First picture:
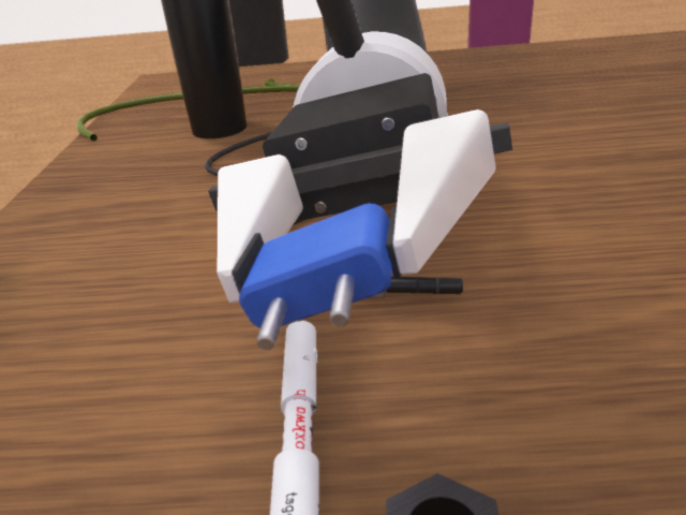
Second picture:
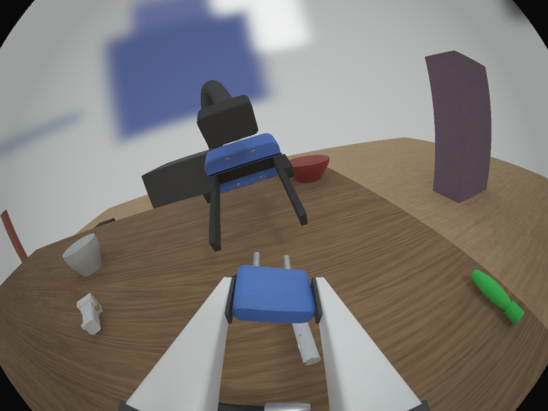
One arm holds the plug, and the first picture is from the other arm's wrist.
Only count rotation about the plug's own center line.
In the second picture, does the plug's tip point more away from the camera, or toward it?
away
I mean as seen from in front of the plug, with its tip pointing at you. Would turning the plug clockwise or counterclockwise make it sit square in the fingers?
clockwise
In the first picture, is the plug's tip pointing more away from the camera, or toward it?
toward
